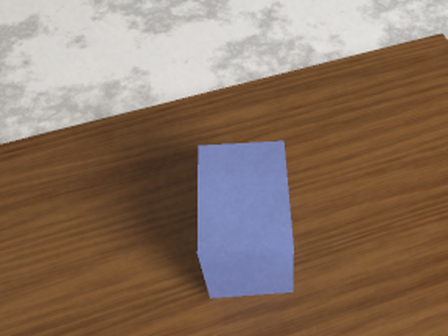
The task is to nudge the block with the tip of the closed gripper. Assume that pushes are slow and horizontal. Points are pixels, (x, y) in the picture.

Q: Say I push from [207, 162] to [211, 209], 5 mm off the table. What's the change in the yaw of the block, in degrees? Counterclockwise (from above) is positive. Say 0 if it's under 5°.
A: 14
